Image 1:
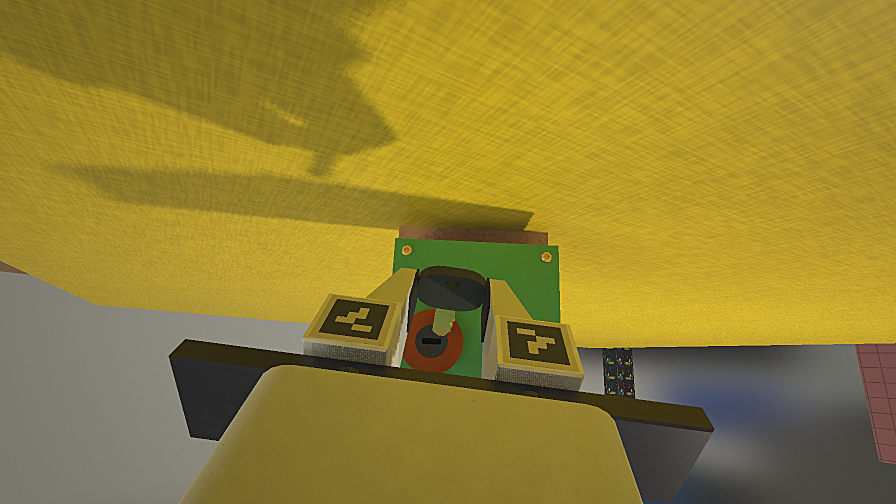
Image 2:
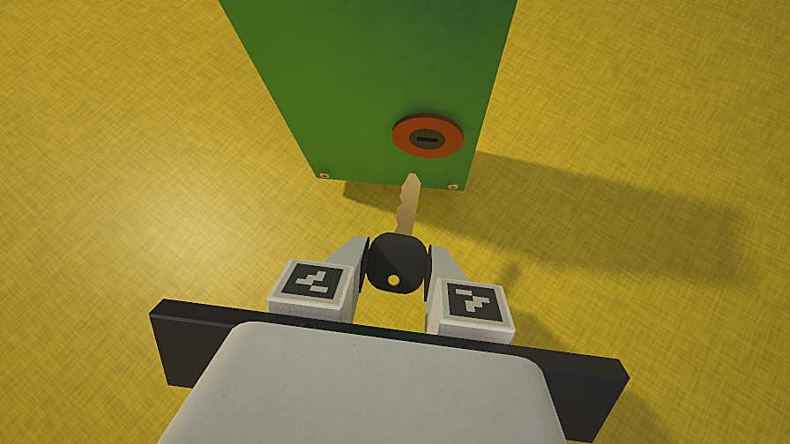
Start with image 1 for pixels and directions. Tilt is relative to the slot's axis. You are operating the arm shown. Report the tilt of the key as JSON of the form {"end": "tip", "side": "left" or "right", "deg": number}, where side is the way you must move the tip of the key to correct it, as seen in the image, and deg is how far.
{"end": "tip", "side": "right", "deg": 5}
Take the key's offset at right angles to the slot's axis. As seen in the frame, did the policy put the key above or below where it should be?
Above
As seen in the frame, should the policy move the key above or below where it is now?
Below
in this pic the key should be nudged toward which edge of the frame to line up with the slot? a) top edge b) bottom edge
b
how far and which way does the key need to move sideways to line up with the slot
4 mm left
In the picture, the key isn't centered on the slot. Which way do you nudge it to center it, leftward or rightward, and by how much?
Leftward, 4 mm
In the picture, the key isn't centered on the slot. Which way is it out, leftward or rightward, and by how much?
Rightward, 4 mm
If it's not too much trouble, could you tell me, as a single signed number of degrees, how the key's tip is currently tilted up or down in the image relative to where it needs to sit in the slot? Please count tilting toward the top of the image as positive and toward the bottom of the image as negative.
-20°
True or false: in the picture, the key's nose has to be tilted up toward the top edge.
True
